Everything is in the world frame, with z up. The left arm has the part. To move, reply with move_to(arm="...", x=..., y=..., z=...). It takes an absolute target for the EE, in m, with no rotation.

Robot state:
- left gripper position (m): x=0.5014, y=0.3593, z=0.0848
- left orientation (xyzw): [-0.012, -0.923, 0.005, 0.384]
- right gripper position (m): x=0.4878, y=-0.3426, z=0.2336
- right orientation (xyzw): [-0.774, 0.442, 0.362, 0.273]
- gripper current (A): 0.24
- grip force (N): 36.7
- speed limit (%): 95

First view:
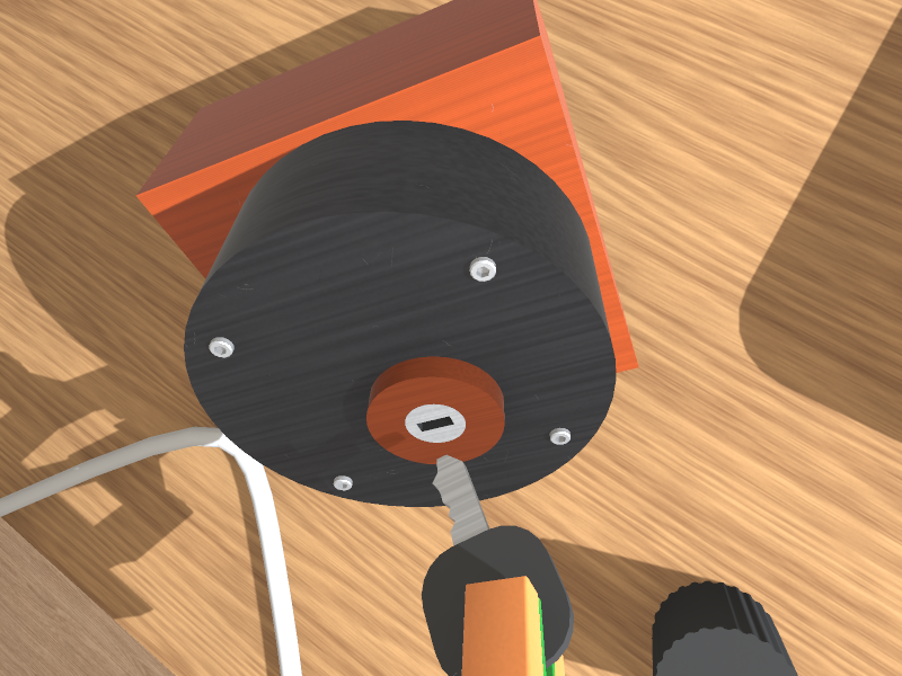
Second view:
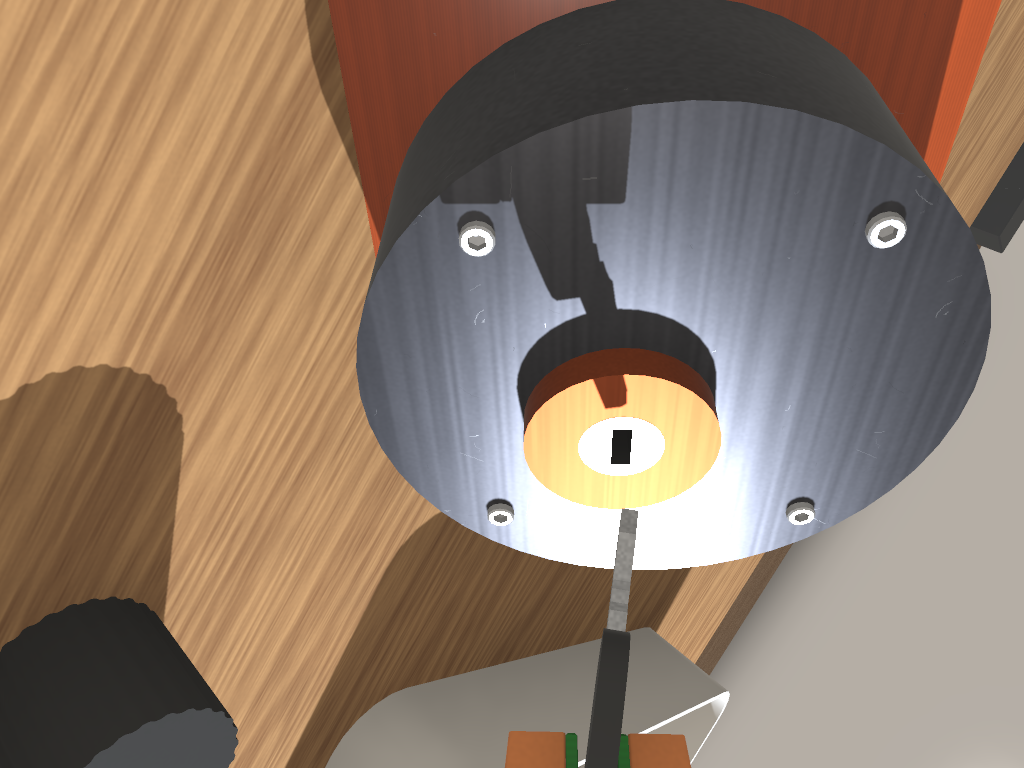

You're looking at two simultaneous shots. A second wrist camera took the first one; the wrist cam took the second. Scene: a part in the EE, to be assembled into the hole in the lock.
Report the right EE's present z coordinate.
0.2336 m
